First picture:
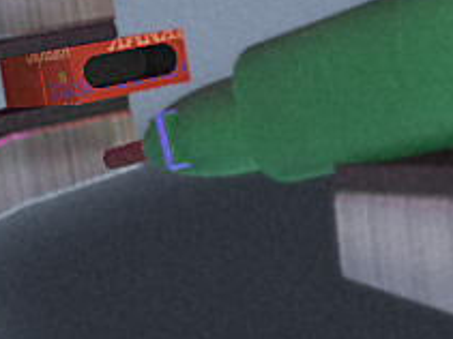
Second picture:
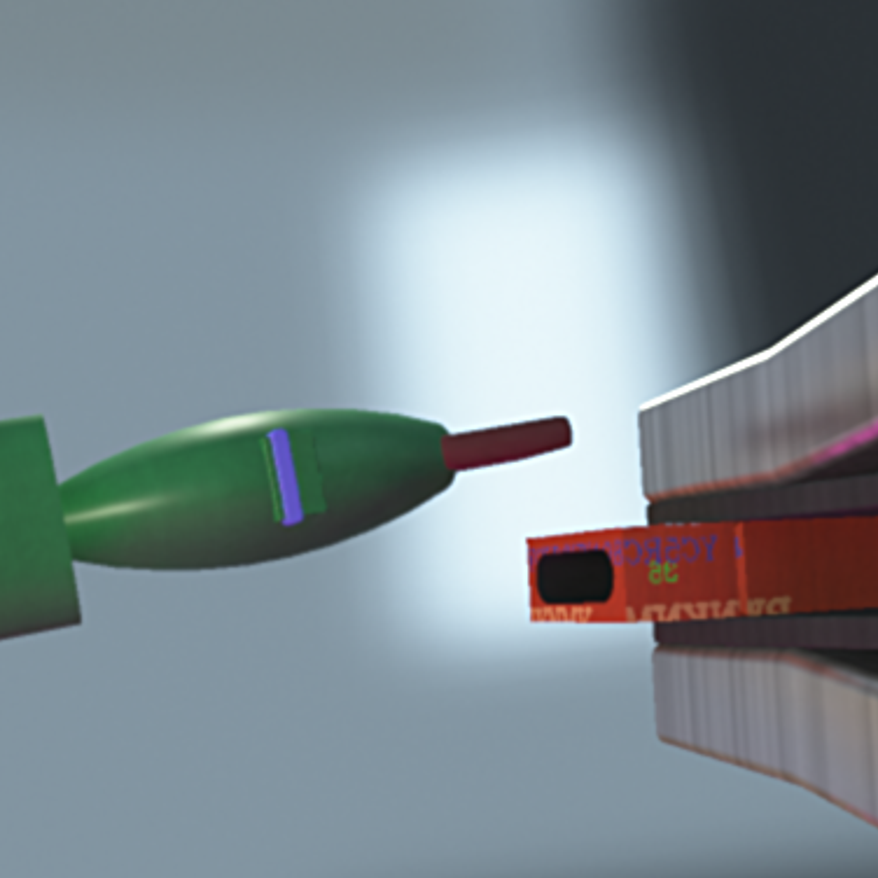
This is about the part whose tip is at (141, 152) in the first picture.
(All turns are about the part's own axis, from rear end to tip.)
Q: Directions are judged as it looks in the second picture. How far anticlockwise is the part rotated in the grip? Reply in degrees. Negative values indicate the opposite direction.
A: +5
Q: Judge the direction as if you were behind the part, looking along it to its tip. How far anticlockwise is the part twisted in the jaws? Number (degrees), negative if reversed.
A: +5
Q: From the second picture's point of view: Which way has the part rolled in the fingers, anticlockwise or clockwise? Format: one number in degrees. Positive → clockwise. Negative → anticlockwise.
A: -5
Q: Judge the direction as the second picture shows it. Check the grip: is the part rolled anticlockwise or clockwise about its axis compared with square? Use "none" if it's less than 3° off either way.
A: Anticlockwise
